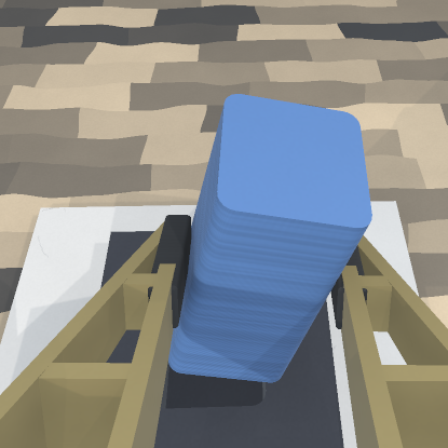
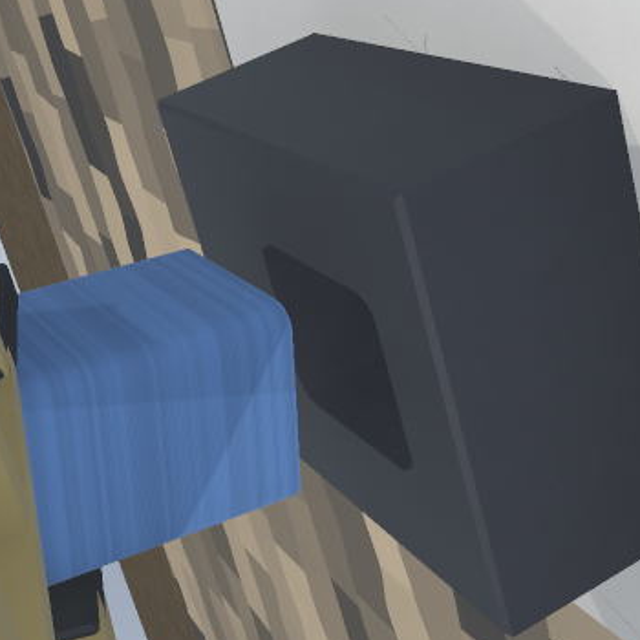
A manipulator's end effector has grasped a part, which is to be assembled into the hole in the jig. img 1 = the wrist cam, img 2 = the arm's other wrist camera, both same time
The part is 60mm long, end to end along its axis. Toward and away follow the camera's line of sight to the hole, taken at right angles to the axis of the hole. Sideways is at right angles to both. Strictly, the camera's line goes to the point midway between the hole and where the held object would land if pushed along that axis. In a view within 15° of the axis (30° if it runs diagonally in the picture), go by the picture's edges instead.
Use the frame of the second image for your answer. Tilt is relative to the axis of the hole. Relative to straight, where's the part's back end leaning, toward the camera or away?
It's leaning toward the camera.
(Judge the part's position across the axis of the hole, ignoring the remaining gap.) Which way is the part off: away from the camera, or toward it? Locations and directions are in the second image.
toward
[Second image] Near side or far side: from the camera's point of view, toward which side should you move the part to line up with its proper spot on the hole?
Far side
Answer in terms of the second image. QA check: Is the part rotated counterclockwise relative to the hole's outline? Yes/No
No
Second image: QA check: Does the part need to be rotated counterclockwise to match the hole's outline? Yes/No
Yes
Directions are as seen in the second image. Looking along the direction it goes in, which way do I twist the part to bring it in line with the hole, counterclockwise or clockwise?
Twist it 2° counterclockwise.
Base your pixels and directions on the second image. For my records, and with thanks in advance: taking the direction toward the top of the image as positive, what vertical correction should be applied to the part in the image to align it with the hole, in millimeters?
-4 mm
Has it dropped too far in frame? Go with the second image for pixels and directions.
No
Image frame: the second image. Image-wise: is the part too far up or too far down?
Too far up
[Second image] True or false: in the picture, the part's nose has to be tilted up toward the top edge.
True
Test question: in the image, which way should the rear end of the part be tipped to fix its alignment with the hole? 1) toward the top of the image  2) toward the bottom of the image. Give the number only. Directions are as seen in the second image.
2
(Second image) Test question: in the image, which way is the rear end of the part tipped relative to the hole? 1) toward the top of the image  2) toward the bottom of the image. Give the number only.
1
